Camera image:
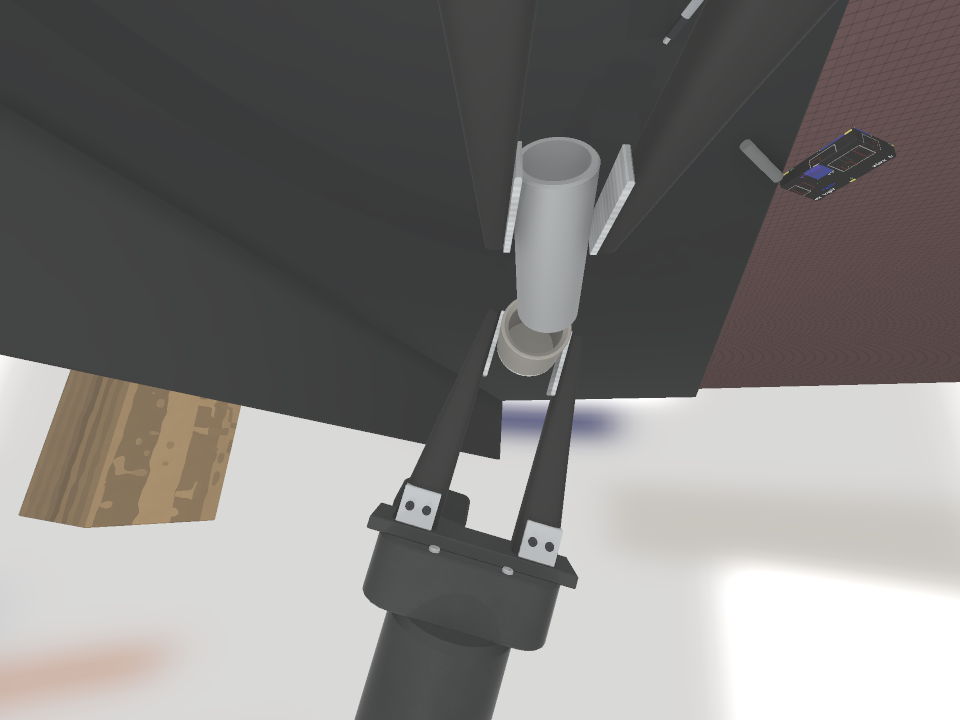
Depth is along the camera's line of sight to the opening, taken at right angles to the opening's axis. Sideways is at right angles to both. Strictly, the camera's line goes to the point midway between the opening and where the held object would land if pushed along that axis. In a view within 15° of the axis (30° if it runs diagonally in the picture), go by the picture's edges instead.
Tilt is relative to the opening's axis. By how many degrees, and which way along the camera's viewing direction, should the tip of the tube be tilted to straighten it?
11° away from the camera
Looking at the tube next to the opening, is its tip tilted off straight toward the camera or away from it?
Its tip is tilted off toward the camera.
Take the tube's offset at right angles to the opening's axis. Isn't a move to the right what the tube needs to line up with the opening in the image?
No
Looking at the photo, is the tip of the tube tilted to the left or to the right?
To the right.
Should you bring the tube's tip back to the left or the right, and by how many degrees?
The left, 13°
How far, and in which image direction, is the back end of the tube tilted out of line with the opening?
13° to the left
